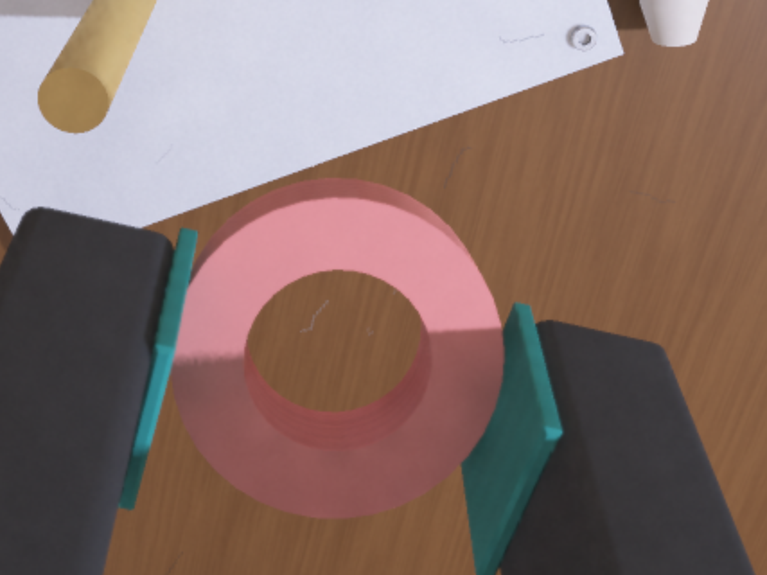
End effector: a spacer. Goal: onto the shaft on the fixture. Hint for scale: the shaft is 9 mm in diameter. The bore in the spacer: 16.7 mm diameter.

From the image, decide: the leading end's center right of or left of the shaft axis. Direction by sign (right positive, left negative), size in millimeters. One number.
33

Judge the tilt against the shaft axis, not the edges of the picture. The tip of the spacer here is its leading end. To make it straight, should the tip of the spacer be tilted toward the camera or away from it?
The tip should be tilted 14° toward the camera.

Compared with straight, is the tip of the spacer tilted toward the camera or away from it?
The tip is tilted 14° away from the camera.

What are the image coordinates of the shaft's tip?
[73, 100]

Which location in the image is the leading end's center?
[334, 328]

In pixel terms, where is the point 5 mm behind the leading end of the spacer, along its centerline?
[336, 347]

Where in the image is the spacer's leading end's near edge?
[373, 181]

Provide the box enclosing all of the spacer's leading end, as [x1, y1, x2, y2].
[178, 177, 487, 474]

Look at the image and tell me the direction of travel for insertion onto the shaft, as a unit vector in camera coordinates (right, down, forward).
[-0.01, -0.36, 0.93]

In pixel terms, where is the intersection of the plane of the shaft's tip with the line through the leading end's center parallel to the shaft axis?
[330, 146]

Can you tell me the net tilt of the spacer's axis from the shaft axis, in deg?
14°
